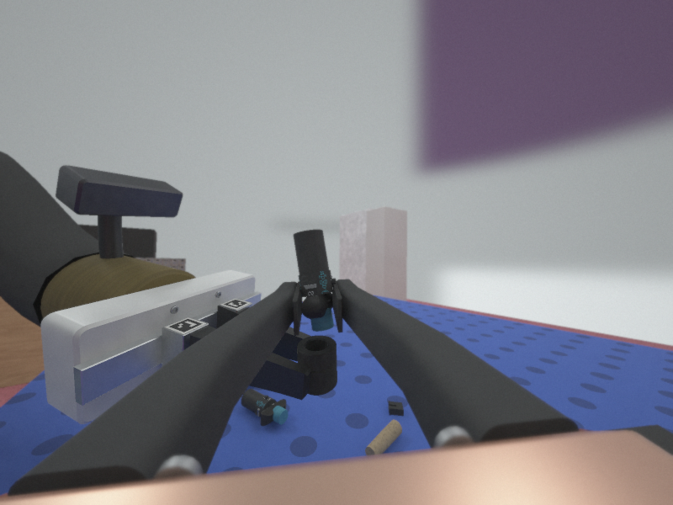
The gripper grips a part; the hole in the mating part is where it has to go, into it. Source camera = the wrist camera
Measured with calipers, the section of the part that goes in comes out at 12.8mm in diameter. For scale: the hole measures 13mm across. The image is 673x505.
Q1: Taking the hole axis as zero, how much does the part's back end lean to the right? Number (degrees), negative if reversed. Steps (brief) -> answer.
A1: Tip at (323, 328)
50 mm back along its center line: (309, 242)
If it were straight, that would be at (320, 241)
The difference has a component of 10.8 px to the left
At about 1.76 px/mm, that's 10.8 / 1.76 = 6.1 mm
Its back end leans asin(6.1 / 50) = 7° that way, so its tip points to the right
=> -7
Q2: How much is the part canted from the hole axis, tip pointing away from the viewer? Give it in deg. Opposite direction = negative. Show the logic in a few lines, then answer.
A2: If it were straight, the part would be seen about 65° from end-on
It's seen about 77° from end-on
Its back end leans 77 - 65 = 12° away from the viewer, so its tip points toward the viewer
=> -12
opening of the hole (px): (316, 344)
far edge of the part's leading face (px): (323, 325)
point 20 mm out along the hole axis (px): (315, 310)
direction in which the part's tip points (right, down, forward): [0.16, 0.98, -0.07]
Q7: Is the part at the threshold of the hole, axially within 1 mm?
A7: no
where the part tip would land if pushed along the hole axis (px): (323, 342)
